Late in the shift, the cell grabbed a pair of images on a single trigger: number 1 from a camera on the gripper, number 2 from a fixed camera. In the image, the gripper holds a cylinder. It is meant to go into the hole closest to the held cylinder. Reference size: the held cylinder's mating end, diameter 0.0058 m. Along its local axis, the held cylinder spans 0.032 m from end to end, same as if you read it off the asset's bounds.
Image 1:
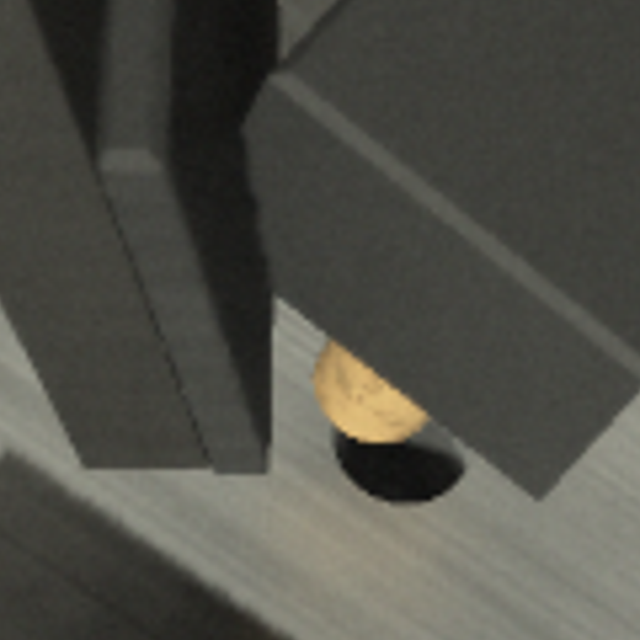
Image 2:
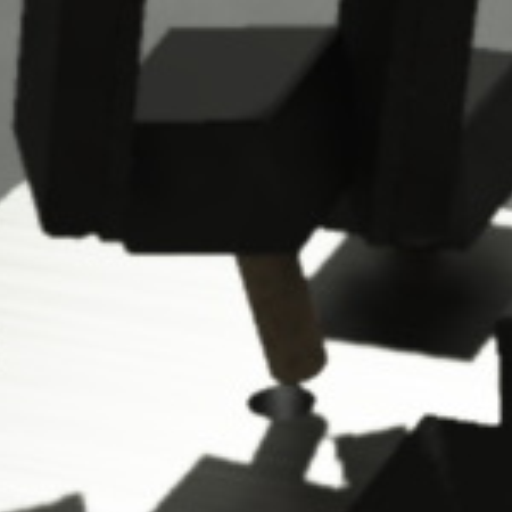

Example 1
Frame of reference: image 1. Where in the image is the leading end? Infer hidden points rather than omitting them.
[370, 390]

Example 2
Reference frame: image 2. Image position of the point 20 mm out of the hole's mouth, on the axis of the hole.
[268, 211]

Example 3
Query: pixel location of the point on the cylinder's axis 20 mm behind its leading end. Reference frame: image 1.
[495, 210]

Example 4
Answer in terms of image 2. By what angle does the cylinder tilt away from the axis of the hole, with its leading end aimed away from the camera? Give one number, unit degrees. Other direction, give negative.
1

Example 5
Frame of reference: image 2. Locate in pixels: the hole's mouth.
[281, 401]

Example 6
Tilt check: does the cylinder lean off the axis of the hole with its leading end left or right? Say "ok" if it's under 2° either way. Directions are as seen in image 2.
right

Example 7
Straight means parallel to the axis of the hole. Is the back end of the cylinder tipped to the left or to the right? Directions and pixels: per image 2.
left

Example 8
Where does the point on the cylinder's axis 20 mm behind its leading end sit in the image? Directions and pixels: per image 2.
[246, 187]

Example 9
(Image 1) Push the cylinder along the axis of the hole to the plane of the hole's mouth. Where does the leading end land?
[365, 419]

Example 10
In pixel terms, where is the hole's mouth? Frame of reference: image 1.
[402, 440]

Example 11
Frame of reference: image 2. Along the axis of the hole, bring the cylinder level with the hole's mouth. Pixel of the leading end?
[302, 404]

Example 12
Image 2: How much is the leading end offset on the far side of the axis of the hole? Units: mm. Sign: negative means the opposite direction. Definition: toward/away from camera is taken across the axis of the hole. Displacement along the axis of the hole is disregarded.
-0.7

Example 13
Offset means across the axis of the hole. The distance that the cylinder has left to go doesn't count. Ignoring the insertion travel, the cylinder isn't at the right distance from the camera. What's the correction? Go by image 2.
Move it farther from the camera.

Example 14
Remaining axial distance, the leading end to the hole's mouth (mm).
3.5 mm

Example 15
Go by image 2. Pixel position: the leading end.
[300, 371]

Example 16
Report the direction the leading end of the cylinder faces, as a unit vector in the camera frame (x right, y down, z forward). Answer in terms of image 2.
[0.21, 0.85, 0.49]

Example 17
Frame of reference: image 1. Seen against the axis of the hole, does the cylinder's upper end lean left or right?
right

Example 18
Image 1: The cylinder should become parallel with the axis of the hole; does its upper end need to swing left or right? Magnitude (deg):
11° left
